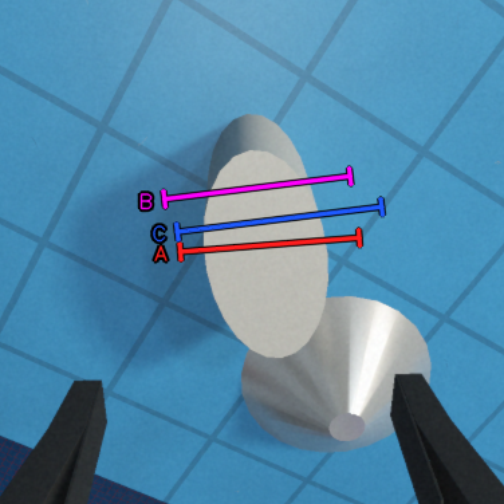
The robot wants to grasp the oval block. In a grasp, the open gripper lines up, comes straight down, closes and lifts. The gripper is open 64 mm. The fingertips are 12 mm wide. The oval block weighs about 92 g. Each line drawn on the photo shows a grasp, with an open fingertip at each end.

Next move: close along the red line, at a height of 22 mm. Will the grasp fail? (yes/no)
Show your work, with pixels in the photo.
Open fingertips: (180, 251) and (359, 237)
Way in: clear.
The fingers overlap it by 22 mm from their tips.
Width at the pads: 39 mm
Once gripped, the pads press on it head-on.
Weight: about 92 g
Center of mass: (264, 235), 4 mm horizontally from the middle of where it's gripped
The pads can hold that.
Answer: no
